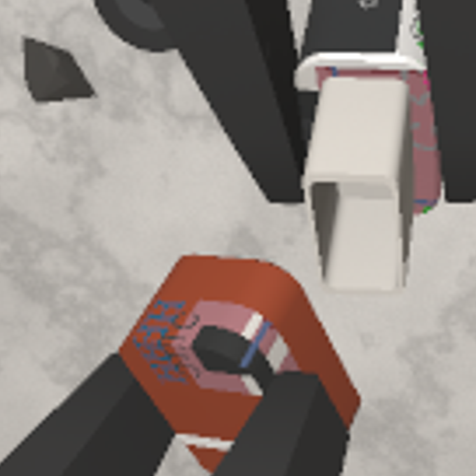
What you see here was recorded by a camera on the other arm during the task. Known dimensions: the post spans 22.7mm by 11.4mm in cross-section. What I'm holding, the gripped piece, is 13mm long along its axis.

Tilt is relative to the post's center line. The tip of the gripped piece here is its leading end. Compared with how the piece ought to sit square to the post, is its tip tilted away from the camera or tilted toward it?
Toward it
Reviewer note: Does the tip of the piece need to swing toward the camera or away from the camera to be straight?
The tip needs to swing 5° away from the camera.
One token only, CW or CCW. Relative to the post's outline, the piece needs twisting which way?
CW
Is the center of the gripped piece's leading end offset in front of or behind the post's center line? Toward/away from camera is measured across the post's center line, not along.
behind
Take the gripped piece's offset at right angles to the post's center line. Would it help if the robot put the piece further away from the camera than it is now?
No
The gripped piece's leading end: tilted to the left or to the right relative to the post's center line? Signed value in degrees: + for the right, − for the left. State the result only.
16
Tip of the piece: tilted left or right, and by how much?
Right by 16°
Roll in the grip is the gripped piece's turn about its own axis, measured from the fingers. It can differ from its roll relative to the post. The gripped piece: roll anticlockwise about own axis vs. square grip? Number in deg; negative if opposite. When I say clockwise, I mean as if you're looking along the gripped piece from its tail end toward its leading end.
0
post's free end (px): (356, 238)
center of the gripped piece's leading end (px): (273, 336)
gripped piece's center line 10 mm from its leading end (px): (235, 402)
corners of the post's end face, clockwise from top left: (300, 172), (397, 175), (405, 296), (320, 294)
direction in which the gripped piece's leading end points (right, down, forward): [0.30, -0.73, 0.61]
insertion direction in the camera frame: [0.01, -0.76, 0.65]
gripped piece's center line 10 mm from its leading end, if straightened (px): (259, 405)
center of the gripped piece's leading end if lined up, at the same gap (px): (342, 329)
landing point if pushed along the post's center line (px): (291, 245)
